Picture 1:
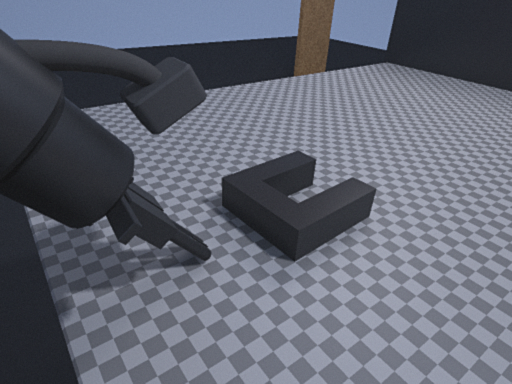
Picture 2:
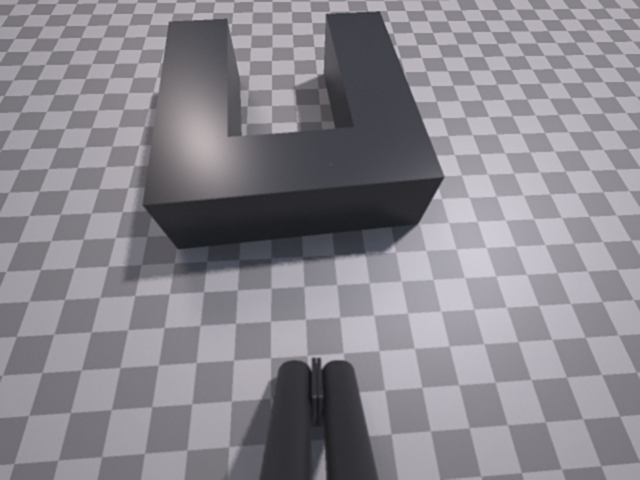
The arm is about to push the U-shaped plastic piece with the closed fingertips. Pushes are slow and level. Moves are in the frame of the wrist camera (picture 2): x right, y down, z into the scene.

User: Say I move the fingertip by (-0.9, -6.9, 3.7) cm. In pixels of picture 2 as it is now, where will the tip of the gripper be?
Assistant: (297, 184)

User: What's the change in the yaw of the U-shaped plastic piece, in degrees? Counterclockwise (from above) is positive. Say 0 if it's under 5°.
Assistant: 0
